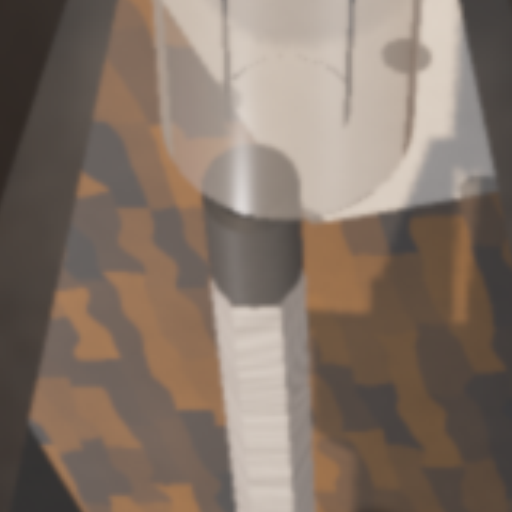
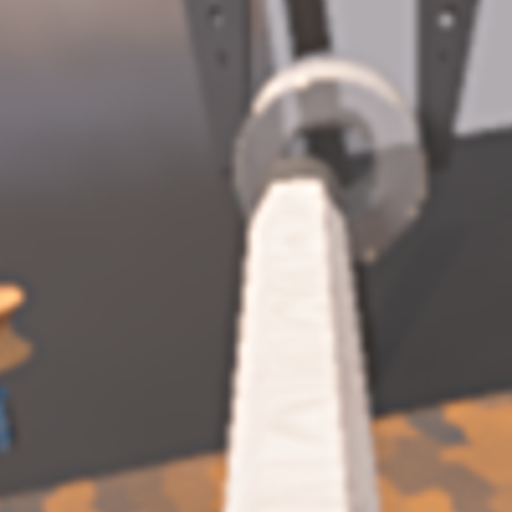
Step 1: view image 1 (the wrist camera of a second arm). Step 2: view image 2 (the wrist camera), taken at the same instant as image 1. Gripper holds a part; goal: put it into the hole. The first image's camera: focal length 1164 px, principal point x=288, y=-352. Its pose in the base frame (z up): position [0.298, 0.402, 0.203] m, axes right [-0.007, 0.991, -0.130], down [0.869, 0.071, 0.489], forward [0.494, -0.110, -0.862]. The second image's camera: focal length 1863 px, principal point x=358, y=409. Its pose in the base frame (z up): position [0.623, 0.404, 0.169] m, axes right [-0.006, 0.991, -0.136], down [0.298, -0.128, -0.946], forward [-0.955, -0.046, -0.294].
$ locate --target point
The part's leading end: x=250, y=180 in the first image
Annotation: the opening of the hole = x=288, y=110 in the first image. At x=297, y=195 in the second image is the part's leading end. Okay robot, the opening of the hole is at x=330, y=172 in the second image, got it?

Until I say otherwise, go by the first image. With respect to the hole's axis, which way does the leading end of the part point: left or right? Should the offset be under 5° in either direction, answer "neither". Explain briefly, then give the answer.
Leading end at x=250, y=180
50 mm back along its center line: x=270, y=440
If it were straight, that would be at x=256, y=465
The difference has a component of 14.2 px right
At about 8.27 px/mm, that's 14.2 / 8.27 = 1.7 mm
Its back end leans asin(1.7 / 50) = 2° that way, so its leading end points left
Answer: neither
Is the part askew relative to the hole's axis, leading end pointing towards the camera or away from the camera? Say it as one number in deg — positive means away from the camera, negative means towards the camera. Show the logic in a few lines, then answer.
Leading end at x=250, y=180
50 mm back along its center line: x=270, y=440
If it were straight, that would be at x=256, y=465
The difference has a component of 24.0 px away from the camera
At about 8.84 px/mm, that's 24.0 / 8.84 = 2.7 mm
Its back end leans asin(2.7 / 50) = 3° that way, so its leading end points towards the camera
Answer: -3
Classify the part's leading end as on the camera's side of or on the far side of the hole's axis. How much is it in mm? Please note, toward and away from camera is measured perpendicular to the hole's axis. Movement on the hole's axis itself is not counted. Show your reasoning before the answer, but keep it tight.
Leading end at x=250, y=180, hole at x=288, y=110
Gap along the axis ≈ 11.4 mm
Pushed straight in, it lands at x=248, y=99
Its miss has a component of 11.6 px away from the camera
Scale that way ≈ 8.41 px/mm
Offset = 11.6 / 8.41 = 1.4 mm
Answer: far side, 1.4 mm
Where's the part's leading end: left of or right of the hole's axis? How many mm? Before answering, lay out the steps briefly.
Leading end at x=250, y=180, hole at x=288, y=110
Gap along the axis ≈ 11.4 mm
Pushed straight in, it lands at x=248, y=99
Its miss has a component of 39.2 px left
Scale that way ≈ 10.47 px/mm
Offset = 39.2 / 10.47 = 3.7 mm
Answer: left, 3.7 mm
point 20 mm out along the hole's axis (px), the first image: x=288, y=248
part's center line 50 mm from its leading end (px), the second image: x=299, y=300
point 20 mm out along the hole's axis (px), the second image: x=327, y=195
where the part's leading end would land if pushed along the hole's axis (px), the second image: x=300, y=183
